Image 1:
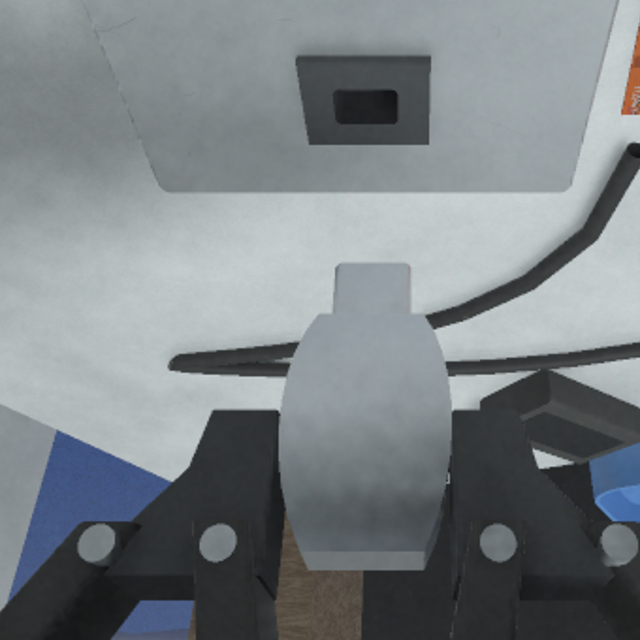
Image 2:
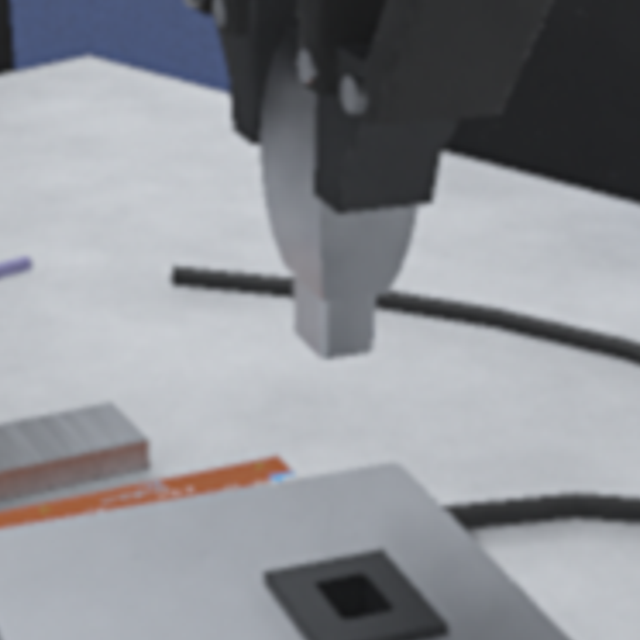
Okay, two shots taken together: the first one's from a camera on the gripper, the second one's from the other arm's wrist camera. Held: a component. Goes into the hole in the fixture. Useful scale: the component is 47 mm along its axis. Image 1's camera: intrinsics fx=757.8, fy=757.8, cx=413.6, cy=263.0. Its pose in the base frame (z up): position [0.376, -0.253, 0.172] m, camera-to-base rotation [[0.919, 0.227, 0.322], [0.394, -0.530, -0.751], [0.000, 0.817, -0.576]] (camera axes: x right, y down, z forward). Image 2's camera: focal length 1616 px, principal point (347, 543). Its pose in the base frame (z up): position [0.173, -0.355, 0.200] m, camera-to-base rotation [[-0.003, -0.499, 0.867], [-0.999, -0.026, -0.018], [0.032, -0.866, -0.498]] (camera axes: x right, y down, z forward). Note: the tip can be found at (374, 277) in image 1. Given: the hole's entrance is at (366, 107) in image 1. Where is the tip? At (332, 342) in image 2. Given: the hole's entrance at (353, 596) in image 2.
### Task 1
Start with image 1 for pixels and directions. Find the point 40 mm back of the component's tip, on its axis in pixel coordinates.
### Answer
(366, 507)
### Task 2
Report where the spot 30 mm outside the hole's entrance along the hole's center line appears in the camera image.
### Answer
(360, 217)
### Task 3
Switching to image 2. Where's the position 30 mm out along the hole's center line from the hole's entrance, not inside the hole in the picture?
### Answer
(359, 440)
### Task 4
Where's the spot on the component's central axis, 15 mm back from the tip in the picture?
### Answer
(335, 252)
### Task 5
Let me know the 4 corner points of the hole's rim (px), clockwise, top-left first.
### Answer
(312, 582), (364, 571), (396, 610), (342, 621)
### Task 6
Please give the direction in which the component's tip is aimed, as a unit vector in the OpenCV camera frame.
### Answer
[-0.03, 0.87, 0.50]
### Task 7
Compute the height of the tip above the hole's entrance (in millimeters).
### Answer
46.4 mm
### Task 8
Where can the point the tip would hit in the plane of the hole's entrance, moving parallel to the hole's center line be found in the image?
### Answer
(325, 590)
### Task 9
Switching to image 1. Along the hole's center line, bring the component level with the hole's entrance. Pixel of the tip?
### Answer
(381, 93)
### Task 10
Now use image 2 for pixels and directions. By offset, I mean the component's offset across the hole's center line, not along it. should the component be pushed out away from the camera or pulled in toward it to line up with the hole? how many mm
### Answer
pulled in toward the camera, 1.5 mm
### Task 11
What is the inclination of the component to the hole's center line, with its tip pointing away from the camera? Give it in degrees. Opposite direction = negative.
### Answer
0
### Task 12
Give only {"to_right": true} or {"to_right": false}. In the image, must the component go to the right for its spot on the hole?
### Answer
{"to_right": true}
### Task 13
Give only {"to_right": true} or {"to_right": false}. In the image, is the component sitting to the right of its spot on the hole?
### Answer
{"to_right": false}
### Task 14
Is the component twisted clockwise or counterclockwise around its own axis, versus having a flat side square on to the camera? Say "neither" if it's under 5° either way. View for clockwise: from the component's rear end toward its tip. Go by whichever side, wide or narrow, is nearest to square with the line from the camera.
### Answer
counterclockwise
